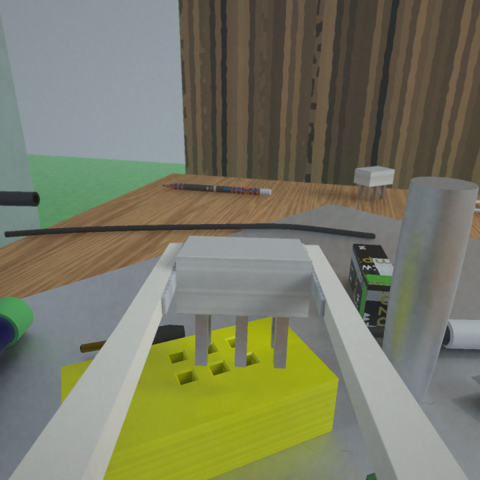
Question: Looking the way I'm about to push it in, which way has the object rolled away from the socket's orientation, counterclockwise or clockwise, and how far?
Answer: Clockwise, 24.5°.

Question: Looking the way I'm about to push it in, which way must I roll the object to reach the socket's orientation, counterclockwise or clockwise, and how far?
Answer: Counterclockwise, 24.5°.

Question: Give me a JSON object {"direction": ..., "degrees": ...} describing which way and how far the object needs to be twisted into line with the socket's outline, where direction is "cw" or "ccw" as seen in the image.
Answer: {"direction": "ccw", "degrees": 24.5}

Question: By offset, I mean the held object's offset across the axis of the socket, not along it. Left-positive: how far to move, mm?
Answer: 9.8 mm

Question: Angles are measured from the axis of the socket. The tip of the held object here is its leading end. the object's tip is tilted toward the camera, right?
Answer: yes

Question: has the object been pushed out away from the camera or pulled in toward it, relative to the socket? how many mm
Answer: pulled in toward the camera, 16.9 mm

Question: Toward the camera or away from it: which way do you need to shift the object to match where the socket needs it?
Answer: Away

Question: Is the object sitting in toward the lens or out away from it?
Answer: in
